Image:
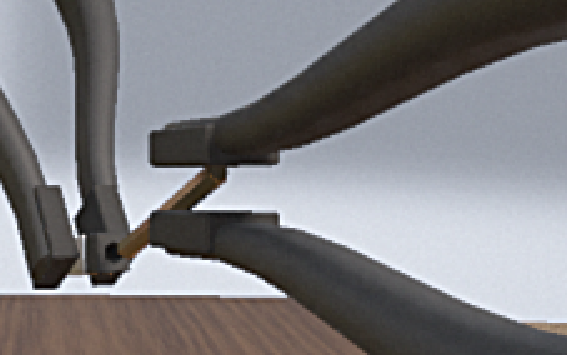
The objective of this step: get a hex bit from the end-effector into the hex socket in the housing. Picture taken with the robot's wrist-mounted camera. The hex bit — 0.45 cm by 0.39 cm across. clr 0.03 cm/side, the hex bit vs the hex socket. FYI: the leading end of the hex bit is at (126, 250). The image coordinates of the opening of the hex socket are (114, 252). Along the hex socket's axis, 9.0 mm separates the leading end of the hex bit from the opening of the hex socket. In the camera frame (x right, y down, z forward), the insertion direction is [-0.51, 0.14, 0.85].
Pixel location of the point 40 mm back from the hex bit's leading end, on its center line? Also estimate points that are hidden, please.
(217, 172)

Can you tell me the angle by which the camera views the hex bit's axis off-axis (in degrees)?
32°

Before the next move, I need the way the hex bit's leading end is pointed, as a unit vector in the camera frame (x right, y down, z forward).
[-0.45, 0.42, 0.79]

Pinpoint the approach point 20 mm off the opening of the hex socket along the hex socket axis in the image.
(158, 246)

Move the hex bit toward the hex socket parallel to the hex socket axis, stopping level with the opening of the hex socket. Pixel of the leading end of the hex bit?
(107, 252)

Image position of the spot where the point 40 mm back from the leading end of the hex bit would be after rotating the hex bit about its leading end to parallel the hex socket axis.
(231, 236)

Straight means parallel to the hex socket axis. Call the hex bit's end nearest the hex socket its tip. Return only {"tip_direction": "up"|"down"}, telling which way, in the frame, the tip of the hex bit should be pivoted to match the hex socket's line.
{"tip_direction": "up"}

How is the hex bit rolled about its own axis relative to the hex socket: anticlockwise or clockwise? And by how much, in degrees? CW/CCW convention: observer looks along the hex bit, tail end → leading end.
Hard to tell from this view: somewhere between 21° clockwise and 11° anticlockwise. A closer look or another angle would help.

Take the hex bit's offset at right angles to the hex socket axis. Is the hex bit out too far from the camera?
No

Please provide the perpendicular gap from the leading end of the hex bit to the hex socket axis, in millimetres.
1.5 mm
